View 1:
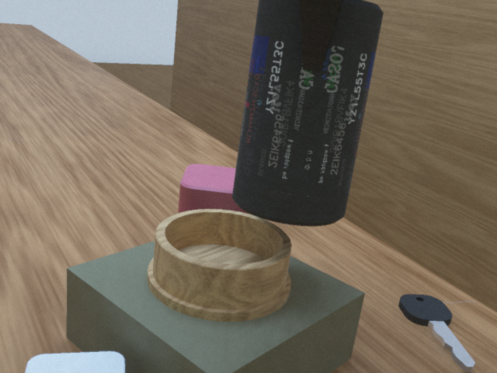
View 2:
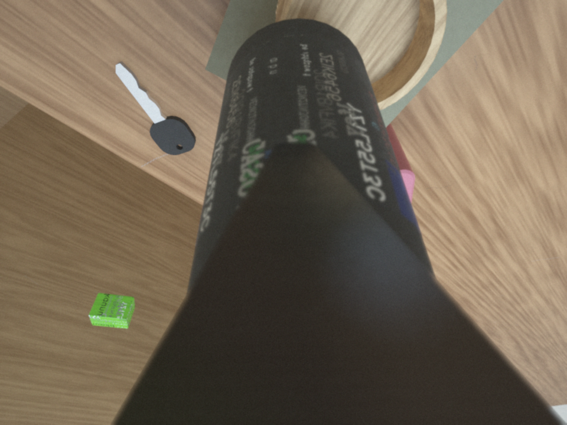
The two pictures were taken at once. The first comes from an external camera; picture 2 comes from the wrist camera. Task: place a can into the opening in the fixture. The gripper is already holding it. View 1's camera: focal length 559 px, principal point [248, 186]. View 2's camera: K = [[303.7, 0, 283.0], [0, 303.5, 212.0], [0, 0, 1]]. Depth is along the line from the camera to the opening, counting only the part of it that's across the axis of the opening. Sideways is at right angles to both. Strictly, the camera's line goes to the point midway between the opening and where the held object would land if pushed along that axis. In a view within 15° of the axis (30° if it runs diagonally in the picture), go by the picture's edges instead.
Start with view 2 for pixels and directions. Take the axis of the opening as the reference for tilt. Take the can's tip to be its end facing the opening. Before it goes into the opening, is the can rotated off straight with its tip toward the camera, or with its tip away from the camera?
It's rotated with its tip toward the camera.

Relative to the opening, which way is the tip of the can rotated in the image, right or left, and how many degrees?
Right, 2 degrees

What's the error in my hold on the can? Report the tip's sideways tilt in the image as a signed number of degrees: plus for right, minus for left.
2°

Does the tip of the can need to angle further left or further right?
Further left

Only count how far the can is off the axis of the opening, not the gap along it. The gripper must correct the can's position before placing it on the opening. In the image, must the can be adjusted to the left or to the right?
To the right

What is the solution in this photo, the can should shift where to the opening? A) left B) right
B

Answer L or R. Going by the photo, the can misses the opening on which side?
L

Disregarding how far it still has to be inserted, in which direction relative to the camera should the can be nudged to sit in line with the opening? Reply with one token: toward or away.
toward

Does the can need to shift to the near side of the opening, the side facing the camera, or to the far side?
near
